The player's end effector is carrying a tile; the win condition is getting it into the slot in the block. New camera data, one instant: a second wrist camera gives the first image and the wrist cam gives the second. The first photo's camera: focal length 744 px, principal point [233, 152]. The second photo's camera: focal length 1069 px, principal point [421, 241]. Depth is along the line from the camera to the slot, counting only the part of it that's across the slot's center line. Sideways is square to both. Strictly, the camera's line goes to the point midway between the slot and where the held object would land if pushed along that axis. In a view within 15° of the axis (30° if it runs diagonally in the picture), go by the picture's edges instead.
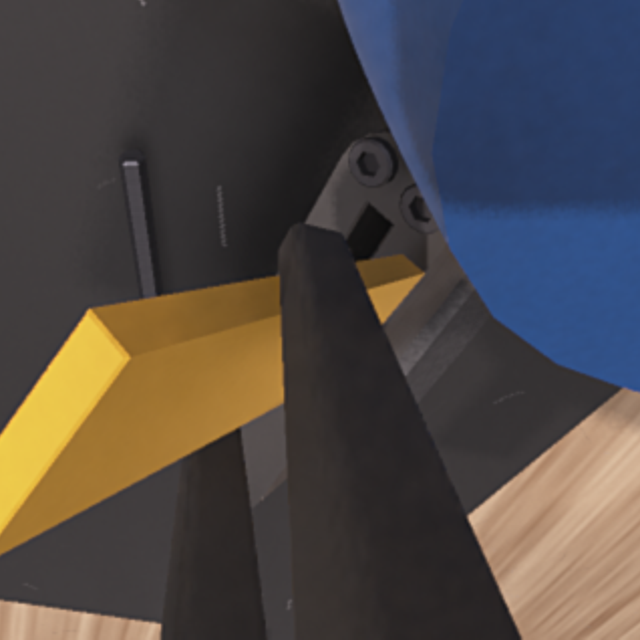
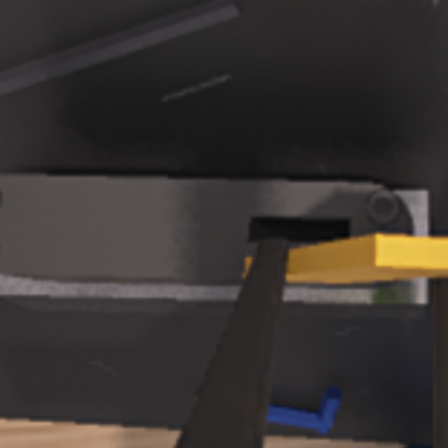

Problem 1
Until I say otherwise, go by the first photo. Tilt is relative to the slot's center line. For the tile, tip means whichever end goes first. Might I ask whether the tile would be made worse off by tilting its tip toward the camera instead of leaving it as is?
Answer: No

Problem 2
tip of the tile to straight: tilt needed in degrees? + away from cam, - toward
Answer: -22°

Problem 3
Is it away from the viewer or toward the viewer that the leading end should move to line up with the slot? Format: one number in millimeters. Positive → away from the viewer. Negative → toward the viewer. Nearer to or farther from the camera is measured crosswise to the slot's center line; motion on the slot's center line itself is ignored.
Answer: 2.1

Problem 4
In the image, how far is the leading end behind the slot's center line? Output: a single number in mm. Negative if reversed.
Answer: -2.1

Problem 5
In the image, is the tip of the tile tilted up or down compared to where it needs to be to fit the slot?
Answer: down

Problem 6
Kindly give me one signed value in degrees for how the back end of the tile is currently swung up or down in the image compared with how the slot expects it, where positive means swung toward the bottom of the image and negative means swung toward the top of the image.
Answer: -6°
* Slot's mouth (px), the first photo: [350, 259]
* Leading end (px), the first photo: [372, 313]
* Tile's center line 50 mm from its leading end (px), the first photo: [131, 404]
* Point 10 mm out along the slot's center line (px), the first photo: [305, 286]
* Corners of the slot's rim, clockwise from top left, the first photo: [367, 203], [391, 224], [335, 311], [313, 290]
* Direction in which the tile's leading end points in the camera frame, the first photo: [0.48, 0.07, 0.88]
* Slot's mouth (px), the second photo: [299, 229]
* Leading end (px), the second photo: [293, 270]
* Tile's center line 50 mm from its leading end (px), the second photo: [411, 257]
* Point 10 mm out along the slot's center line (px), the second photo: [292, 222]
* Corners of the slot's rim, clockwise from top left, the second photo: [249, 216], [349, 218], [348, 242], [248, 240]
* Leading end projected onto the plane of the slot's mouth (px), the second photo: [296, 272]
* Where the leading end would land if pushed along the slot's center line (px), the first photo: [391, 299]
